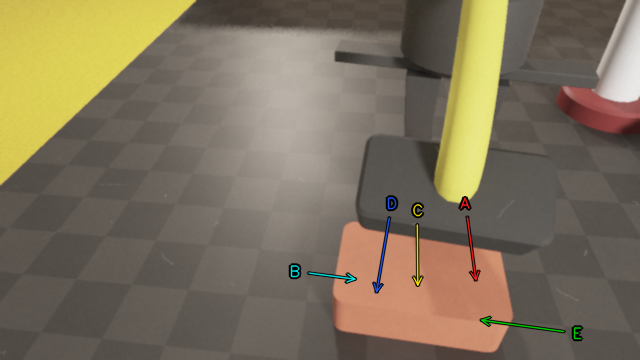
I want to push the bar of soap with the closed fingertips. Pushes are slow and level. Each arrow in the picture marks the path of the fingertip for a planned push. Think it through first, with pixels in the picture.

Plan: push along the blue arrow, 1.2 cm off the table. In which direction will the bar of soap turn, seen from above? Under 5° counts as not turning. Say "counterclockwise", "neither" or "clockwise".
Center of mass: (416, 282)
Path: (389, 217) to (376, 291)
Looking along the push, its line passes 2.2 cm right of the center of mass.
Pushing on the right turns it counterclockwise.
Answer: counterclockwise
